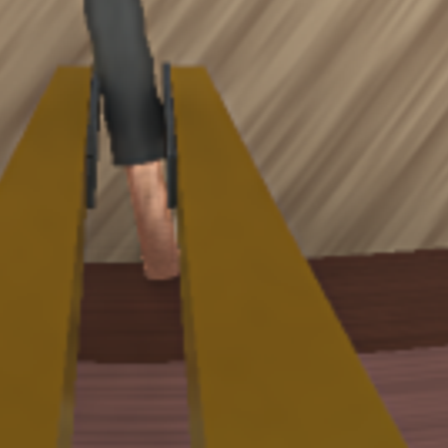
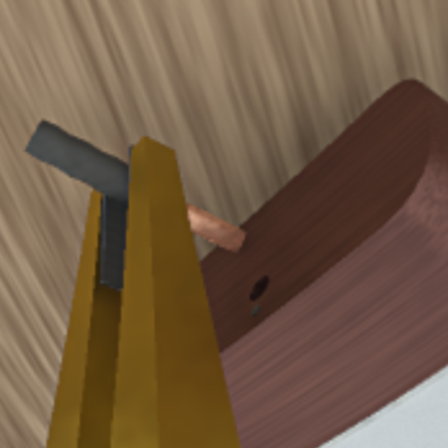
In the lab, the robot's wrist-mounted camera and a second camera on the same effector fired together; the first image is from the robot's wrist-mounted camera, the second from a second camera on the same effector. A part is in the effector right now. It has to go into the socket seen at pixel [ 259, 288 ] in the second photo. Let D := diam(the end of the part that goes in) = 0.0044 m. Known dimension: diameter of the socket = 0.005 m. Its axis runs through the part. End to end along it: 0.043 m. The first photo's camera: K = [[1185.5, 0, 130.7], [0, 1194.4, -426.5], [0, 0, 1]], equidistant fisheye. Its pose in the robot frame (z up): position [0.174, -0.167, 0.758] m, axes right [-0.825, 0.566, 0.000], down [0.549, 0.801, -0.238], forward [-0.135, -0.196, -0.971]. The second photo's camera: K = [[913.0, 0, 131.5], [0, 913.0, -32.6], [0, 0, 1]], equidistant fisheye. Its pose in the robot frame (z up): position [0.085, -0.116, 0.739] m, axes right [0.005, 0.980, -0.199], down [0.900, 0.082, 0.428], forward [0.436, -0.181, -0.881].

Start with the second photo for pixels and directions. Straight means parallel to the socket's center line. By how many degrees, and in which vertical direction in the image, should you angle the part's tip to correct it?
6° down
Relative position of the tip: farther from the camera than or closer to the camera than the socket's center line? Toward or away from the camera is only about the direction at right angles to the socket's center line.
Farther
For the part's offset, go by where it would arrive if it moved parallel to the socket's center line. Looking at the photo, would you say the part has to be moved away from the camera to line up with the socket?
No
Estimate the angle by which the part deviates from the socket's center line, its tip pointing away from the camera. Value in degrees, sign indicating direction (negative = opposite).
-9
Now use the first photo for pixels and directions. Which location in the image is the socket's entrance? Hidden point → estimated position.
[229, 329]
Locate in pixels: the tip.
[164, 274]
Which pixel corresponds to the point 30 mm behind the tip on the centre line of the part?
[119, 43]
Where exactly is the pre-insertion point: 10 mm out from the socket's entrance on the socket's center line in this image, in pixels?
[230, 247]
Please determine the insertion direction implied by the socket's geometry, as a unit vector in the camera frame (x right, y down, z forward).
[0.00, 0.97, -0.24]
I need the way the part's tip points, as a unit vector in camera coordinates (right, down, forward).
[0.18, 0.94, -0.29]
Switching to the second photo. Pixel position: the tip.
[240, 242]
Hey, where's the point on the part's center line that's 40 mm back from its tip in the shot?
[46, 141]
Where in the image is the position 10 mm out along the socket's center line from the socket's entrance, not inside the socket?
[212, 258]
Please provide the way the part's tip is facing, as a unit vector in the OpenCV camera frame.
[0.88, 0.47, -0.04]
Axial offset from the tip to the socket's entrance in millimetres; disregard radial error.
1.1 mm
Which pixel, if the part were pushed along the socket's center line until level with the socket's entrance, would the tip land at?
[244, 245]
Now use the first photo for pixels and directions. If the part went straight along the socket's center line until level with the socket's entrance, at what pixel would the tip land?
[164, 282]
